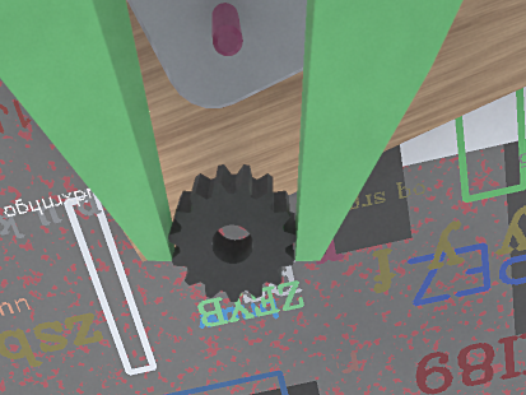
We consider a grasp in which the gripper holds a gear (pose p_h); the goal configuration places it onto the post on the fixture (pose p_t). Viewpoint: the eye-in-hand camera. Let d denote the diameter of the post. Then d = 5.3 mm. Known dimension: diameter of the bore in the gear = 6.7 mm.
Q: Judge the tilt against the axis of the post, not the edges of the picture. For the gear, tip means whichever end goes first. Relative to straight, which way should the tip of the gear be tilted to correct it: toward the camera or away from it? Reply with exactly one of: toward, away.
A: toward
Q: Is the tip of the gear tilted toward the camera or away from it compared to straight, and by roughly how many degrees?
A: Away from the camera, 4°
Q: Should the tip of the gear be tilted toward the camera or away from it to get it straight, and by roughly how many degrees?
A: Toward the camera, 4°
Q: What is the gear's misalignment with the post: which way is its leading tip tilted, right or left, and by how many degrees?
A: Right, 4 degrees
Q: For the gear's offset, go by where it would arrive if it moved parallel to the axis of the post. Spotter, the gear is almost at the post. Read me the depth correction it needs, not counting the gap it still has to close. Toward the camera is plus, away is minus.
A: +27.0 mm
